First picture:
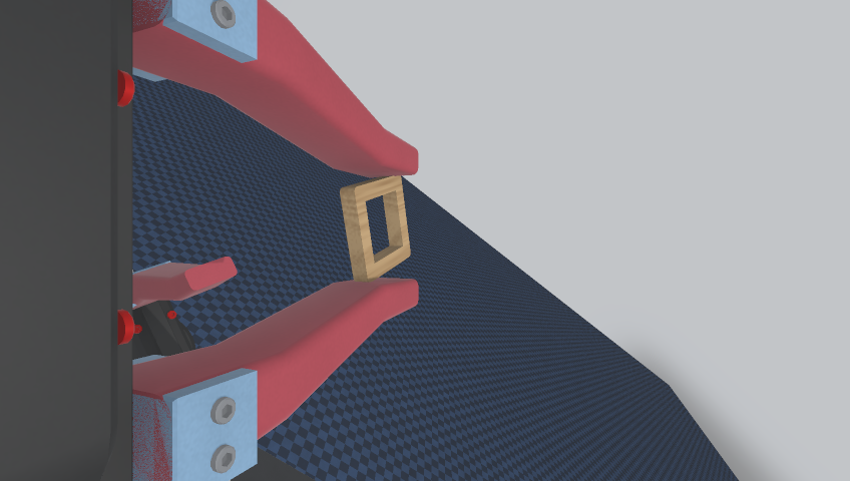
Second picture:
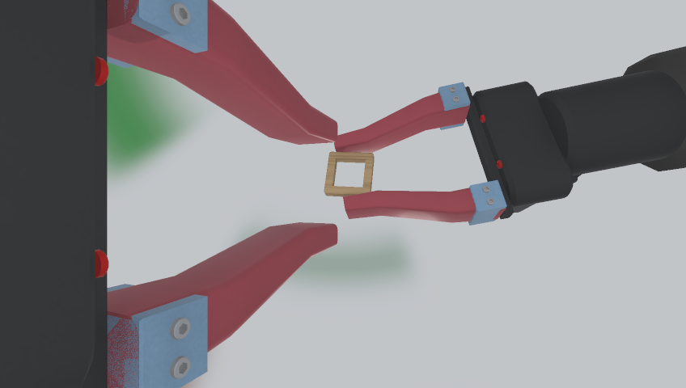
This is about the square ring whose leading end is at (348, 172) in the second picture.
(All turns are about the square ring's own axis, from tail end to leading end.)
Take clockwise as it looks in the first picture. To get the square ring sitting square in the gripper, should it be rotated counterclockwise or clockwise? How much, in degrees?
15° clockwise
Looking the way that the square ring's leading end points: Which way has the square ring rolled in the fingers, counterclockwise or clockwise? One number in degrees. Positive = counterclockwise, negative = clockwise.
15
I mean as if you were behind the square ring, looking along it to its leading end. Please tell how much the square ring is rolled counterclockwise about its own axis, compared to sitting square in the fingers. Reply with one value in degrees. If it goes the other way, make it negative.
15
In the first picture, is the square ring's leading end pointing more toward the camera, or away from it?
Away
